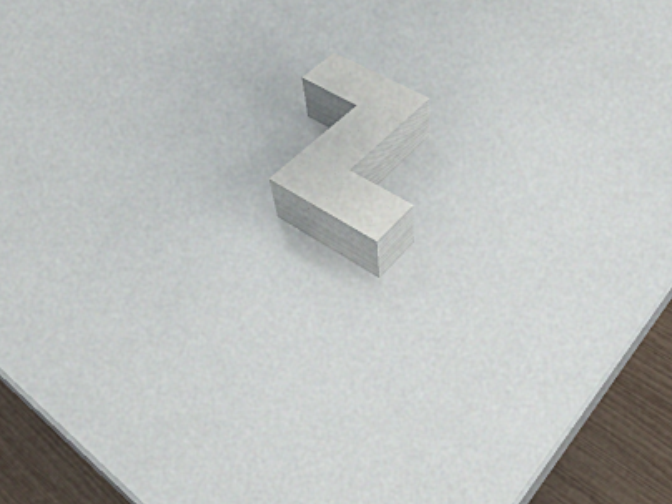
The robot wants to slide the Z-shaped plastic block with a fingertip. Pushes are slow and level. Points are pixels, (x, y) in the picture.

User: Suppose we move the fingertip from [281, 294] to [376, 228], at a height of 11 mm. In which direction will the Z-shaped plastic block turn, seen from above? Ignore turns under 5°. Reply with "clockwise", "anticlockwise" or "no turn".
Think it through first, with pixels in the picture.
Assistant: In the picture, it goes mostly right.
The center of mass is at [355, 156]. Projected to the push's height, it's at [355, 161].
The push's line passes below the center of mass.
Pushing right, below the center of mass, turns it counterclockwise.
Answer: anticlockwise
